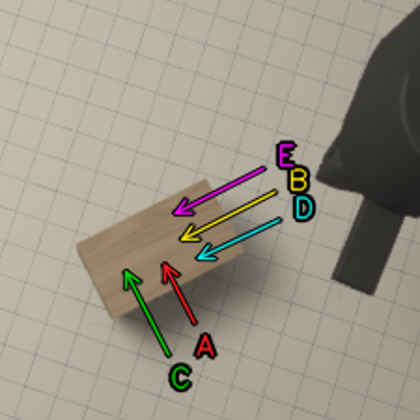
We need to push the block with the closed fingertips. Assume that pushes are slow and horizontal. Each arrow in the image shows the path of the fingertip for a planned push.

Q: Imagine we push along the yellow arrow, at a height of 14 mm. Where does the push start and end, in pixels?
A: From (274, 192) to (182, 239)

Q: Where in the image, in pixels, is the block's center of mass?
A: (155, 252)

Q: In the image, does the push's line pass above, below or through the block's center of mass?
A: Through it

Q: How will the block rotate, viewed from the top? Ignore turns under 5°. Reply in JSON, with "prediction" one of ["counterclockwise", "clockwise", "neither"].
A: {"prediction": "neither"}
